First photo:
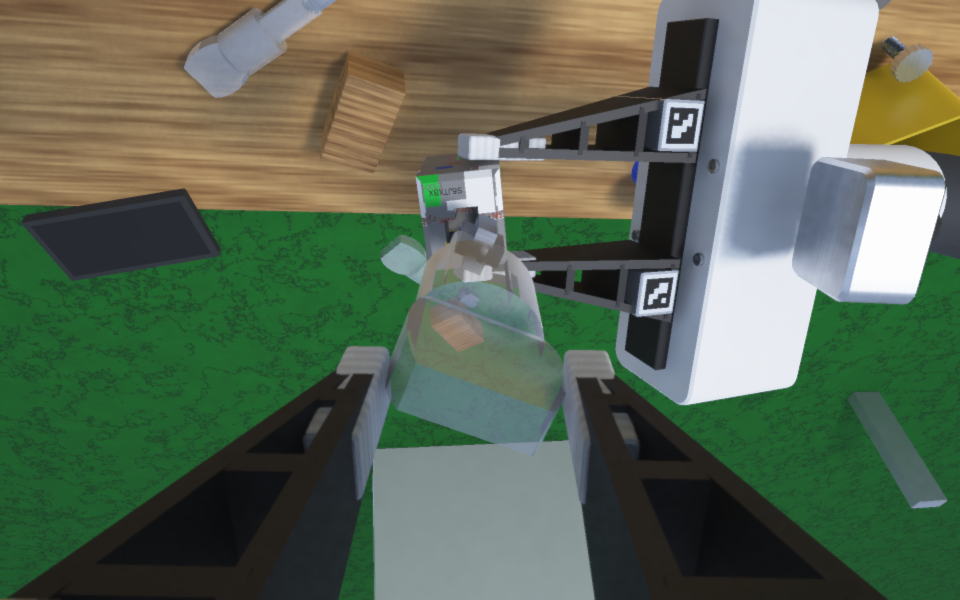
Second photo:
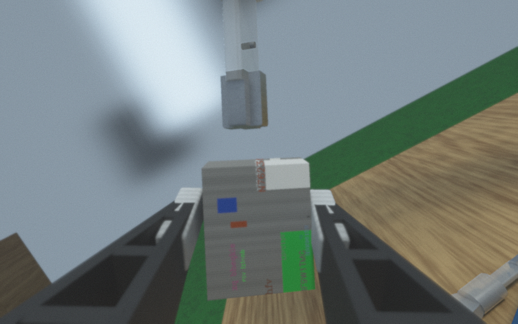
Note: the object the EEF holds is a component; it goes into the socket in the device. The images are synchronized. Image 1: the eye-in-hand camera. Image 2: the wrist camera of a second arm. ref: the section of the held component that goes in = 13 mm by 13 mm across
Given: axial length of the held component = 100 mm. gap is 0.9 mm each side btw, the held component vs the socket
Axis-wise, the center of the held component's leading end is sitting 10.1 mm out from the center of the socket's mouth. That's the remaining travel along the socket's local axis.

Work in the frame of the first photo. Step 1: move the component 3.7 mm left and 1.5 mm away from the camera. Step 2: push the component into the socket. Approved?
Not yet. Roll the component 28 degrees counterclockwise, as seen from its tail end. Then make that move, and push it straight in.
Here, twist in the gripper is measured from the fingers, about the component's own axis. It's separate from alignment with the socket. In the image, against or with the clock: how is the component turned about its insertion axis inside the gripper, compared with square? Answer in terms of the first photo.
with the clock
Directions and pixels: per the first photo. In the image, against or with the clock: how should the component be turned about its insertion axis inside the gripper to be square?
against the clock
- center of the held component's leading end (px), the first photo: [479, 235]
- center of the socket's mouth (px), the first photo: [468, 229]
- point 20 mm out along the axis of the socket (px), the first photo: [466, 248]
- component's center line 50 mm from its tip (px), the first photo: [478, 296]
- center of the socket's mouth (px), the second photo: [243, 160]
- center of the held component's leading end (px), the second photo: [245, 127]
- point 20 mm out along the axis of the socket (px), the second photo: [240, 98]
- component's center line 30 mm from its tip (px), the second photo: [241, 30]
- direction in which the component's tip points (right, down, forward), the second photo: [0.05, 1.00, 0.00]
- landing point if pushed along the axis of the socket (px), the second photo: [247, 160]
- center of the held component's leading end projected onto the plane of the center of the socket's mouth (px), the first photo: [480, 226]
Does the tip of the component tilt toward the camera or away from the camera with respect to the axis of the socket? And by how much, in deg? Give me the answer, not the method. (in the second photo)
away, 1 degree
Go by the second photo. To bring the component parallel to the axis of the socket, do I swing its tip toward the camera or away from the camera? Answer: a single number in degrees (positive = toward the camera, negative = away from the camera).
1
